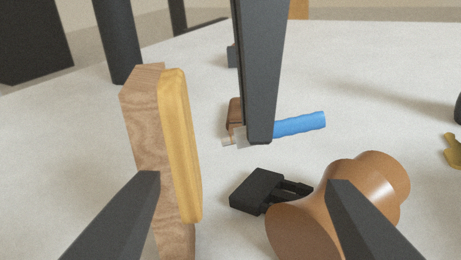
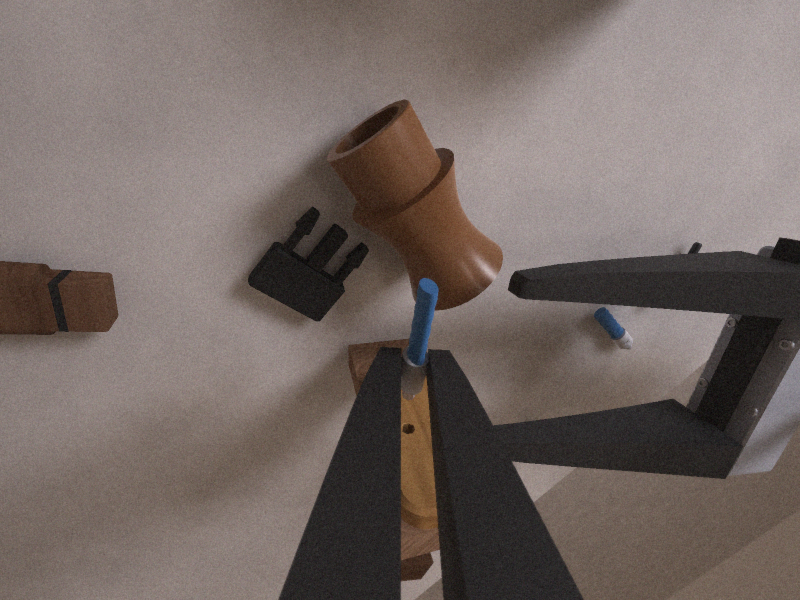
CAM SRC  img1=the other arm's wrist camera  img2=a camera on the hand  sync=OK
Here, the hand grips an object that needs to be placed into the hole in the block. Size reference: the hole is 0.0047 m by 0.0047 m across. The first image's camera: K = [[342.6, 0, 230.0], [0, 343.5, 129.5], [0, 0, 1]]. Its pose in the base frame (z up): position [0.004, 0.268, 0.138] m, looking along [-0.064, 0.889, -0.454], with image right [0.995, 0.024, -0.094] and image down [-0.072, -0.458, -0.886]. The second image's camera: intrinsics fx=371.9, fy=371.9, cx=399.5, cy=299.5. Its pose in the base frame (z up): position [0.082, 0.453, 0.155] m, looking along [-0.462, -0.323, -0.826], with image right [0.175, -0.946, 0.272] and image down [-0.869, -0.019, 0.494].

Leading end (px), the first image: [221, 142]
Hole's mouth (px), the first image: [193, 137]
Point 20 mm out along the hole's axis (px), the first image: [236, 131]
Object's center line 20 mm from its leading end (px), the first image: [263, 132]
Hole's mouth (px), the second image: [407, 428]
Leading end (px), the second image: [408, 395]
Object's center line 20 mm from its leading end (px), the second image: [415, 356]
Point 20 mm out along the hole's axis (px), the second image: [413, 387]
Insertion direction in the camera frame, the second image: [-0.08, 0.87, 0.49]
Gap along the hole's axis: 12.5 mm
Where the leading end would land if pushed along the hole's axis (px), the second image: [405, 419]
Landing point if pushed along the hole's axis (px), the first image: [194, 145]
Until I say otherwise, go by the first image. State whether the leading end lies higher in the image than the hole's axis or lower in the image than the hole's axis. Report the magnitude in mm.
Lower, 3.8 mm
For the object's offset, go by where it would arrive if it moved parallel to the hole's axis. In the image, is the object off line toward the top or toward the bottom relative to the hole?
Toward the bottom
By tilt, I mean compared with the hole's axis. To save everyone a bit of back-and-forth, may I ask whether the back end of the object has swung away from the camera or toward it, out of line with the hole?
Toward
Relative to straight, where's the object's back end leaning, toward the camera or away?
It's leaning toward the camera.
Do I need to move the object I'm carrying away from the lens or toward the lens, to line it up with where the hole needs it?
I need to move it toward the lens.
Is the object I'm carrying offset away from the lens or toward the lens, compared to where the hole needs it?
It's offset away from the lens.
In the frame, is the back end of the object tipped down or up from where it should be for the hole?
up
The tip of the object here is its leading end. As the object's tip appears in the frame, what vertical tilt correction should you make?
Tip tilted up
